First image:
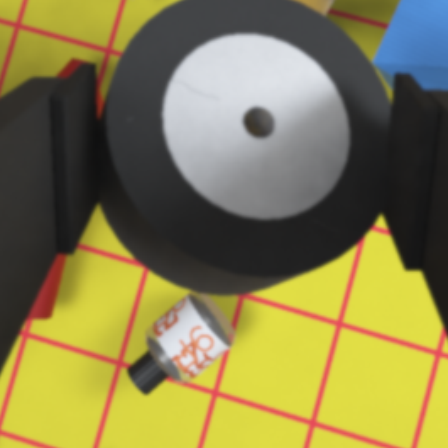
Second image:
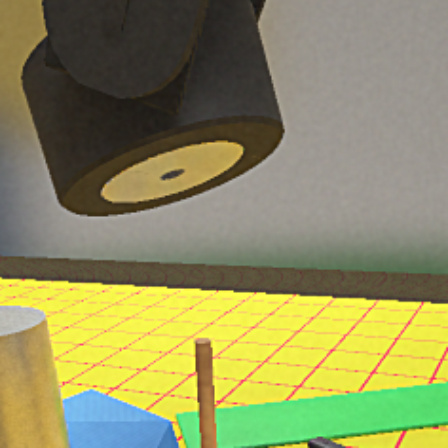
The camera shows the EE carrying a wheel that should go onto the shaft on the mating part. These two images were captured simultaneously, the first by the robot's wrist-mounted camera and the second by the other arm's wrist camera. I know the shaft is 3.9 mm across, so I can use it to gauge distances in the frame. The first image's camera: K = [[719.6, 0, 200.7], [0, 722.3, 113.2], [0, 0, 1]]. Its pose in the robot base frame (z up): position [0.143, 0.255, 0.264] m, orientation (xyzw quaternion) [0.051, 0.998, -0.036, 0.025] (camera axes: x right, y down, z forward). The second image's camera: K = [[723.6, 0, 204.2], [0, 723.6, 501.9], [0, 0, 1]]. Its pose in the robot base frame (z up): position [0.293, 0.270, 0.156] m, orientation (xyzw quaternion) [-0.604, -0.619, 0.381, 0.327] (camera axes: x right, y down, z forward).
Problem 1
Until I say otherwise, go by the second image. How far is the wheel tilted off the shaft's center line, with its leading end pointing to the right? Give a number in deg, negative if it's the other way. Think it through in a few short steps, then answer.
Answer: Leading end at x=172, y=174
10 mm back along its center line: x=156, y=119
If it were straight, that would be at x=168, y=113
The difference has a component of 12.3 px to the left
At about 5.53 px/mm, that's 12.3 / 5.53 = 2.2 mm
Its rear end leans asin(2.2 / 10) = 13° that way, so its leading end points to the right
So: +13

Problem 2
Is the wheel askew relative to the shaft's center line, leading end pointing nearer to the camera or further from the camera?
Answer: Nearer

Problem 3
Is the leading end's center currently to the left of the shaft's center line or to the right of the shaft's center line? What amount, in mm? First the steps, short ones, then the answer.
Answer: Leading end at x=172, y=174, shaft at x=202, y=340
Gap along the axis ≈ 33.9 mm
Pushed straight on, it lands at x=184, y=351
Its miss has a component of 18.7 px to the left
Scale that way ≈ 4.7 px/mm
Offset = 18.7 / 4.7 = 4.0 mm
So: 4.0 mm left

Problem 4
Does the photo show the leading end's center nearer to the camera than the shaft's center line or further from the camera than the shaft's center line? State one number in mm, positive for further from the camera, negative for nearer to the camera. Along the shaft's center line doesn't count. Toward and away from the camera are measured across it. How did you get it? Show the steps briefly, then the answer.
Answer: Leading end at x=172, y=174, shaft at x=202, y=340
Gap along the axis ≈ 33.9 mm
Pushed straight on, it lands at x=184, y=351
Its miss has a component of 10.1 px nearer to the camera
Scale that way ≈ 1.45 px/mm
Offset = 10.1 / 1.45 = 7.0 mm
So: -7.0
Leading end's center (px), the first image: x=219, y=164
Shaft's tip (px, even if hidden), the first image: x=259, y=176
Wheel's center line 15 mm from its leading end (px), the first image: x=246, y=136
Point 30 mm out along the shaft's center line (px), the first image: x=264, y=179
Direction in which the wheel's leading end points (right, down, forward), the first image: [-0.24, 0.35, 0.91]
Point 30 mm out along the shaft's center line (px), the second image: x=194, y=191
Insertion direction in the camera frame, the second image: [0.05, 0.87, 0.50]
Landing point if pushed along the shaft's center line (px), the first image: x=224, y=164

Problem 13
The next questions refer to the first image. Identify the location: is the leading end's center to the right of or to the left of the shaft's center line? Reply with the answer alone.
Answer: Left
